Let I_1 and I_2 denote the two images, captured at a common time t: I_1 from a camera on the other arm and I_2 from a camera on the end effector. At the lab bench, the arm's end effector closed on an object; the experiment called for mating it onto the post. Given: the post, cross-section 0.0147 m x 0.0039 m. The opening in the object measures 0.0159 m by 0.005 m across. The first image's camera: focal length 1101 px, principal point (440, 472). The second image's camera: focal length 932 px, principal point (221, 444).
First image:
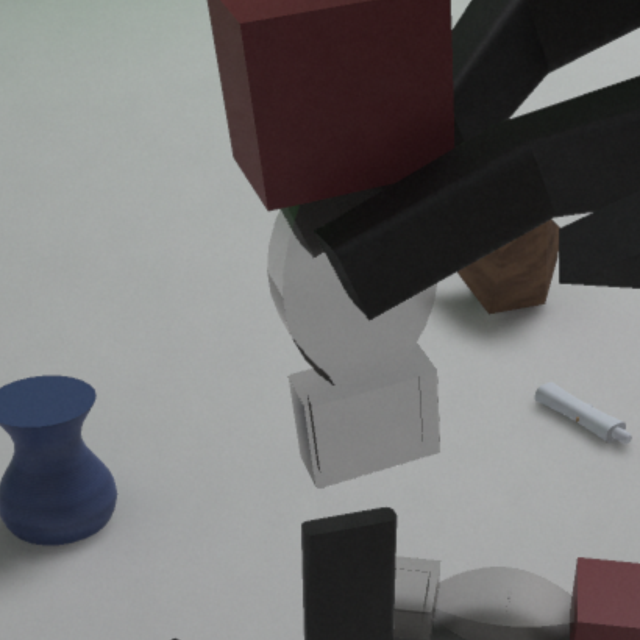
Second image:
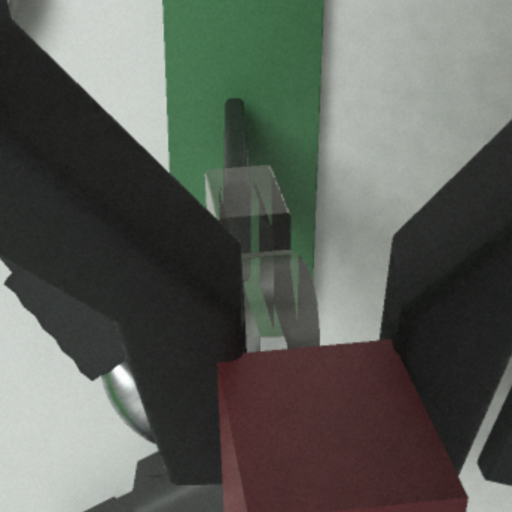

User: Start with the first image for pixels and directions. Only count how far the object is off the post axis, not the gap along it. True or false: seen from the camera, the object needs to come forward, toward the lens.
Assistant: True
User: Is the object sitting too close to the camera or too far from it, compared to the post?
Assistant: Too far
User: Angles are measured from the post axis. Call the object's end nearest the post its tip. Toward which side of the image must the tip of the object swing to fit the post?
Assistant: Left
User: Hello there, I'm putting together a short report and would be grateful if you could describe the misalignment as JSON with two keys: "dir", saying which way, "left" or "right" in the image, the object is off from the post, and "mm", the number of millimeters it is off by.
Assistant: {"dir": "right", "mm": 3}
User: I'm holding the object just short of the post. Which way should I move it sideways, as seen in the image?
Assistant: Left.
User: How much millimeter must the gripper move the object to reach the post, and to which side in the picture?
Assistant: 3 mm to the left
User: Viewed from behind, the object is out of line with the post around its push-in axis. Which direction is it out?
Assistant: Counterclockwise
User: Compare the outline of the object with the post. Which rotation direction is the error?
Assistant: Counterclockwise
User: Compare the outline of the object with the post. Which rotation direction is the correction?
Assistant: Clockwise
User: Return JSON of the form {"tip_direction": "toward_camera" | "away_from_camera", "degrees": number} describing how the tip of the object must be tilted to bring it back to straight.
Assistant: {"tip_direction": "toward_camera", "degrees": 8.6}
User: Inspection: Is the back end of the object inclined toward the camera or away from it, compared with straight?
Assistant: The back end is inclined 8.6° toward the camera.
